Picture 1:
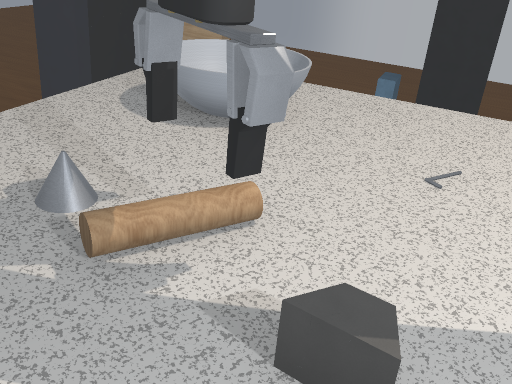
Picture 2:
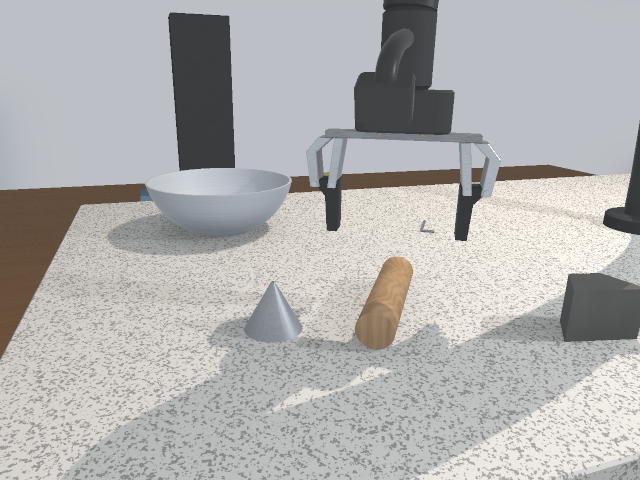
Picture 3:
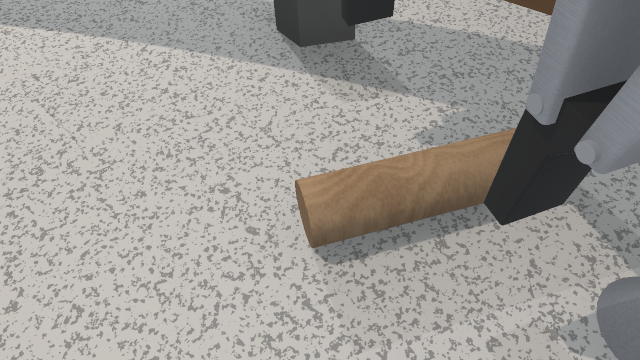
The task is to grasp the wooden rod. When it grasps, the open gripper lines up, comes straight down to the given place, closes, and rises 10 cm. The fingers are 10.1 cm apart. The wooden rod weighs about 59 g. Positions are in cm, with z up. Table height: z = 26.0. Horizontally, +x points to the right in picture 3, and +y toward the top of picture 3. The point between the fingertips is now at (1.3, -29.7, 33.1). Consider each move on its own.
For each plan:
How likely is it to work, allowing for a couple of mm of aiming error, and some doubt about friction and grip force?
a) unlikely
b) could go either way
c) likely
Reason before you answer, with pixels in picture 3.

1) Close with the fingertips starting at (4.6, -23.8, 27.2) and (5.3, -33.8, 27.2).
Open fingertips: (455, 105) and (520, 269)
Their height above the table: 1.2 cm
Way in: clear.
The fingers overlap it by 1.9 cm from their tips.
Width at the pads: 3.5 cm
Once gripped, the pads press on it about 5° from head-on.
Weight: about 59 g
Center of mass: (440, 180), 2.3 cm horizontally from the middle of where it's gripped
The pads can hold that.
Answer: c

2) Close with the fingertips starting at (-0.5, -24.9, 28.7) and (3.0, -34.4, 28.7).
Open fingertips: (365, 99) and (476, 263)
Their height above the table: 2.7 cm
Way in: clear.
The fingers overlap it by 0.4 cm from their tips.
They meet a corner or a slope.
That's too steep for friction to hold.
Answer: a

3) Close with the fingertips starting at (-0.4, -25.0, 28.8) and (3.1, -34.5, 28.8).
Open fingertips: (368, 100) and (480, 266)
Their height above the table: 2.8 cm
Way in: clear.
The fingers overlap it by 0.3 cm from their tips.
They meet a corner or a slope.
That's too steep for friction to hold.
Answer: a

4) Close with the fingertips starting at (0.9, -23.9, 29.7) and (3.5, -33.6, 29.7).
Open fingertips: (391, 70) and (492, 231)
Their height above the table: 3.7 cm
Way in: clear.
Between the pads: nothing. They close 0.6 cm short of it.
Answer: a
